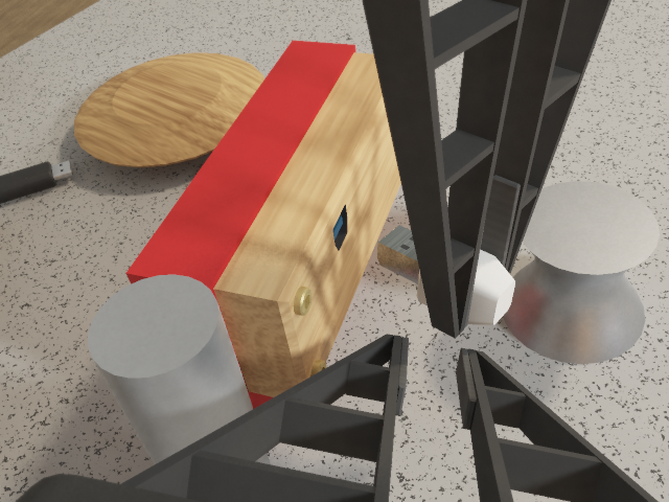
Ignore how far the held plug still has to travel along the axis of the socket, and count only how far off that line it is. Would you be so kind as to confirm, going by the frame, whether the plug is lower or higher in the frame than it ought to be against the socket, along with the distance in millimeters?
Lower, 2.0 mm
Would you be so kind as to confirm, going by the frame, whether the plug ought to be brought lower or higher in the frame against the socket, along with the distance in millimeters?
Higher, 2.0 mm
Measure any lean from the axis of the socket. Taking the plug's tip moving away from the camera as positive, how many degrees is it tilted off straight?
13°
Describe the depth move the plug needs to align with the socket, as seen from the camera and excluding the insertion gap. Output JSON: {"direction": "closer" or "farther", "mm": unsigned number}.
{"direction": "closer", "mm": 2.3}
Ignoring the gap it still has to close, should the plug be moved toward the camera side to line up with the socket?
Yes
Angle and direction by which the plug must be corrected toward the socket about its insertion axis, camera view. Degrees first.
9° counterclockwise
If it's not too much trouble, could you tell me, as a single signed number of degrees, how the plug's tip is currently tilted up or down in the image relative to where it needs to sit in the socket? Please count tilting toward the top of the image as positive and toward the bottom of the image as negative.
+15°
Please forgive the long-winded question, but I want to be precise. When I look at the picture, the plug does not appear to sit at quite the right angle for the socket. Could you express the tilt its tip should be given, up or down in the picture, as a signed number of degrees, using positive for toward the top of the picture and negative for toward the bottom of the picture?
-15°
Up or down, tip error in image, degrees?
Up 15°
